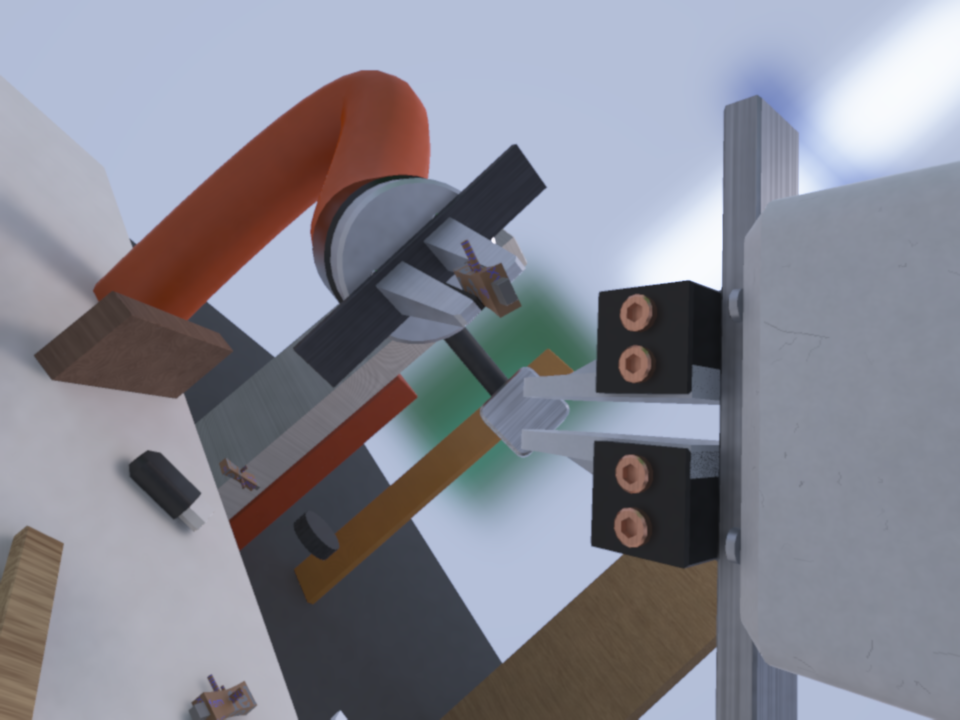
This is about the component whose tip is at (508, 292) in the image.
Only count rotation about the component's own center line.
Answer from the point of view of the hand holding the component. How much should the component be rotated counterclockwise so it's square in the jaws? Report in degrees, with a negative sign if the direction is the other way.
-15
